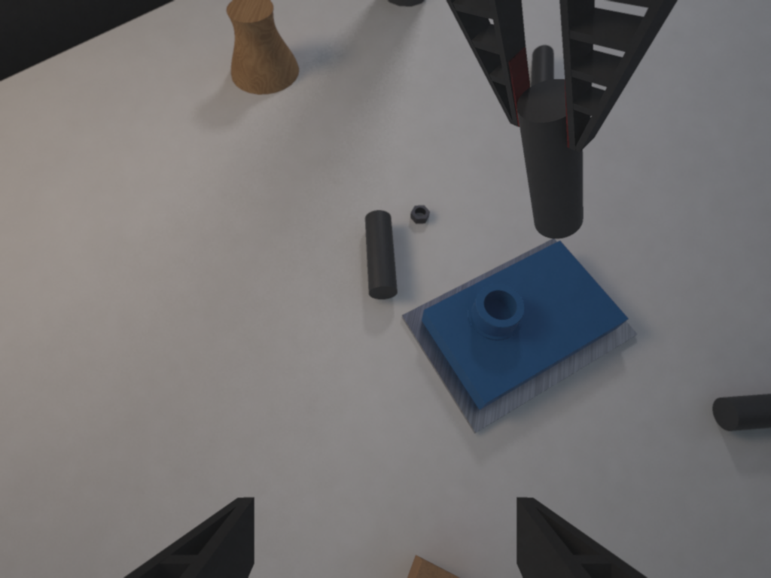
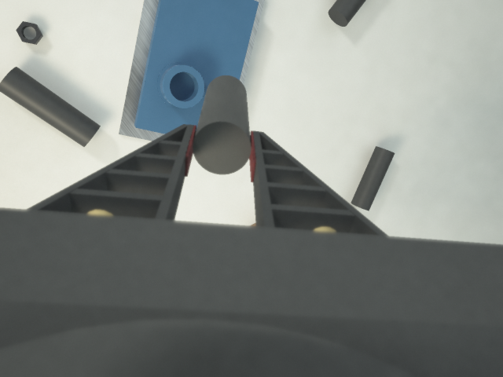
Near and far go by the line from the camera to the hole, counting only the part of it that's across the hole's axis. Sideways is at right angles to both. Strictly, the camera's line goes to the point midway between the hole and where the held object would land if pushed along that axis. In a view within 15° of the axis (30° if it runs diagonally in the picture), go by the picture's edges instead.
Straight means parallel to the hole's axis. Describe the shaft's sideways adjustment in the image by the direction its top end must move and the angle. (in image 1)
Right, 20°
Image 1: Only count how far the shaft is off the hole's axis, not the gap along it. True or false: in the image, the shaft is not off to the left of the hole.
True
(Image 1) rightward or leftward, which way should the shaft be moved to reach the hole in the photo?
leftward
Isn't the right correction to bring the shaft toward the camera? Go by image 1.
No
